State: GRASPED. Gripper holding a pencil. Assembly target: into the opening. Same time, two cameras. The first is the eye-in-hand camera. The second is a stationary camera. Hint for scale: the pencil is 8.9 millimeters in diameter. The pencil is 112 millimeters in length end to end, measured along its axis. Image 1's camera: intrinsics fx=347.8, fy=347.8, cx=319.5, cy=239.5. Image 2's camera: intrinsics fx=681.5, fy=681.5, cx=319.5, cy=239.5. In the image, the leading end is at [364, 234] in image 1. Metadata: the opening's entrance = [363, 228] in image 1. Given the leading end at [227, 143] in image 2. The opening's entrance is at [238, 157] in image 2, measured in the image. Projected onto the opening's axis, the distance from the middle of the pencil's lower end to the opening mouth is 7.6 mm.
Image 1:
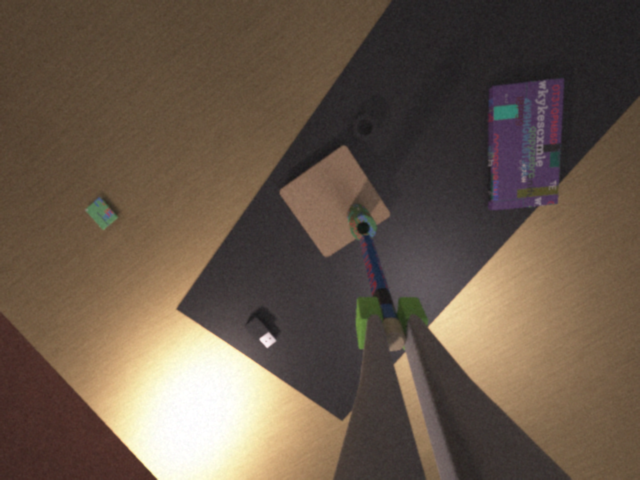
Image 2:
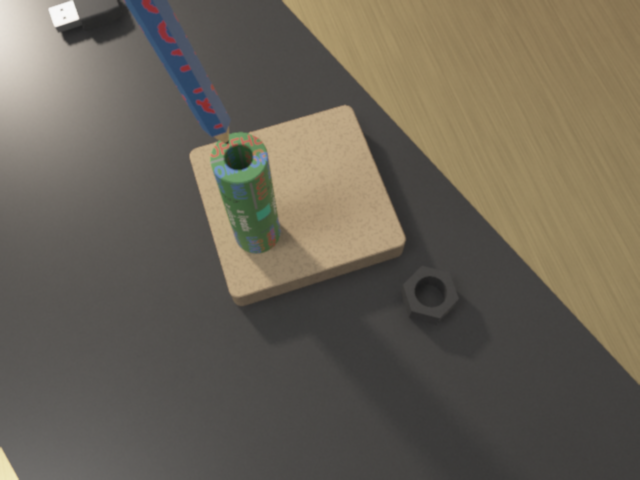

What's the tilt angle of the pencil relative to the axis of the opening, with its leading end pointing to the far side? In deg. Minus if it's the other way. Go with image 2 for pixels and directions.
-4
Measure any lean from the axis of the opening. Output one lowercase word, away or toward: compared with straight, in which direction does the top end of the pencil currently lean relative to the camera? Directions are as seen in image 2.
away
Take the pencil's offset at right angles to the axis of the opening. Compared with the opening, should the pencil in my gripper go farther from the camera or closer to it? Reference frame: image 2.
It should go closer to the camera.
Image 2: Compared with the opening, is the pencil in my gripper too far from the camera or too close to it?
It's too far from the camera.
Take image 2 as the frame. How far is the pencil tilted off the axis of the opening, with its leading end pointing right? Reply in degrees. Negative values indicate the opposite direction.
9
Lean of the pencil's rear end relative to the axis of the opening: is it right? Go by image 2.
No
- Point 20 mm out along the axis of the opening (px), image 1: [366, 234]
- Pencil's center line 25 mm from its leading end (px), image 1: [368, 249]
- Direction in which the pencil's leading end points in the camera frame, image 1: [0.01, -0.39, 0.92]
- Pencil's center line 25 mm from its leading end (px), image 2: [200, 95]
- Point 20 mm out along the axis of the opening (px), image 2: [230, 123]
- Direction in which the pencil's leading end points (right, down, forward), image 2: [0.18, 0.40, 0.90]
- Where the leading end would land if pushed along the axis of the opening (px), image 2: [230, 155]
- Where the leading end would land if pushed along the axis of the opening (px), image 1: [363, 231]
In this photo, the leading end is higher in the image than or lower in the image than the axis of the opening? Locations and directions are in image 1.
Lower
